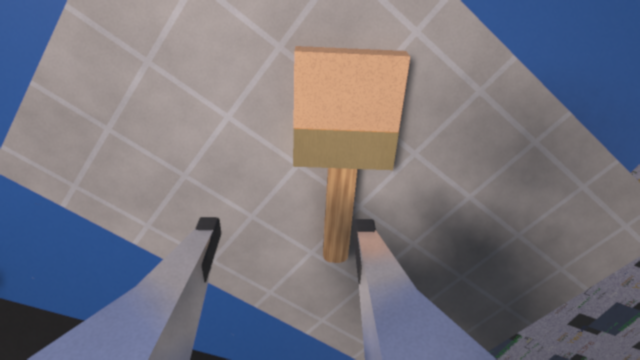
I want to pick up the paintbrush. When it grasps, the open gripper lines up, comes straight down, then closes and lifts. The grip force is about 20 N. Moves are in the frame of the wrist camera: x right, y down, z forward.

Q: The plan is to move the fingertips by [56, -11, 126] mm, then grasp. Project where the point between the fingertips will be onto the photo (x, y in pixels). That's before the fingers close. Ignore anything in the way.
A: [386, 189]

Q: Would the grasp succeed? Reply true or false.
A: false
